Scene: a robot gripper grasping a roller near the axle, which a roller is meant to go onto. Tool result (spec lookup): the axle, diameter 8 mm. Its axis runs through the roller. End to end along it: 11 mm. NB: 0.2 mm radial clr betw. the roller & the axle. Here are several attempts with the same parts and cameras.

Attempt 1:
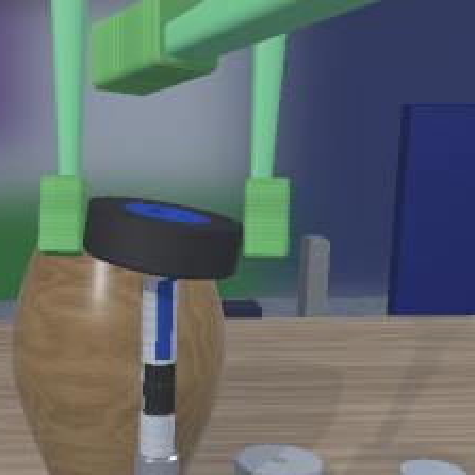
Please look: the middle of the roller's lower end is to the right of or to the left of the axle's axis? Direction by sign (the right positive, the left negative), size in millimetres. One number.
-0.5
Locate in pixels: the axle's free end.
(159, 279)

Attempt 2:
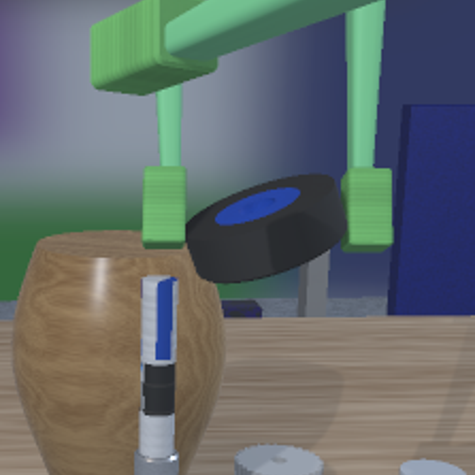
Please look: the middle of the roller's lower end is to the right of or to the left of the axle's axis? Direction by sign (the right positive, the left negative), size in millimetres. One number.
24.3
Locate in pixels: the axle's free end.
(159, 279)

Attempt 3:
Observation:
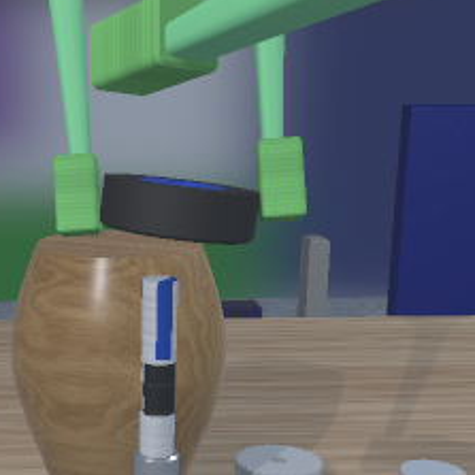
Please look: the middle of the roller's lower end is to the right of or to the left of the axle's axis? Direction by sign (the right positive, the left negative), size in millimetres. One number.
3.3
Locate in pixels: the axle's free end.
(159, 279)

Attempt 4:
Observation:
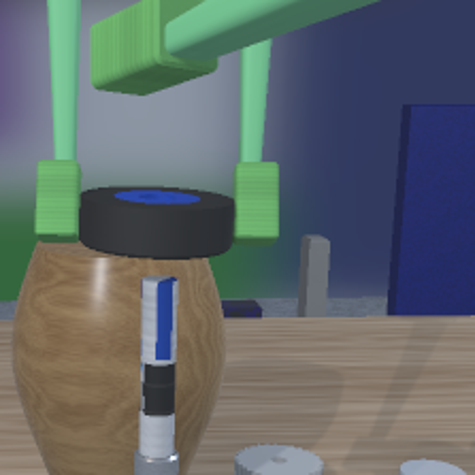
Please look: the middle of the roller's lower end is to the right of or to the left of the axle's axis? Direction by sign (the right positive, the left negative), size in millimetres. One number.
-1.3
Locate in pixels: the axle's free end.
(159, 279)

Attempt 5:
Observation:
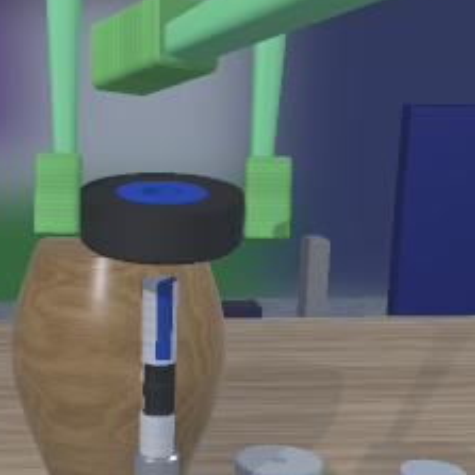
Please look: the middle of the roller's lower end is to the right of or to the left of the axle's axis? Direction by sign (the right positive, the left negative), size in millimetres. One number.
-0.1
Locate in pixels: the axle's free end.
(159, 279)

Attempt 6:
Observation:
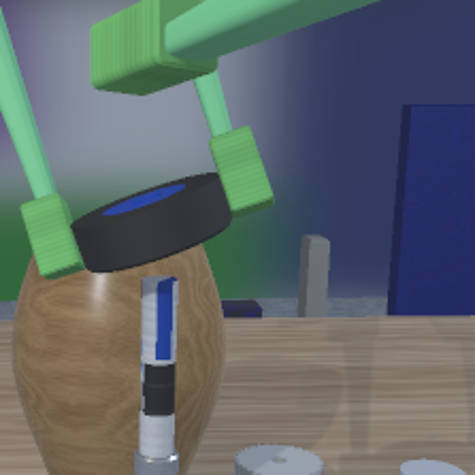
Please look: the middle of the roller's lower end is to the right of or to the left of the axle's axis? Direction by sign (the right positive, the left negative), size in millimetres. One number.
-0.3
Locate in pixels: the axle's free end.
(159, 279)

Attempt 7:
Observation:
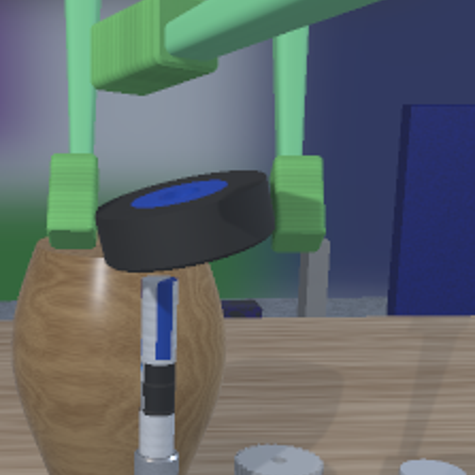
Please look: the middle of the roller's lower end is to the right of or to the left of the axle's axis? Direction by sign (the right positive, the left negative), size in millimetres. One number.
6.1
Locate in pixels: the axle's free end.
(159, 279)
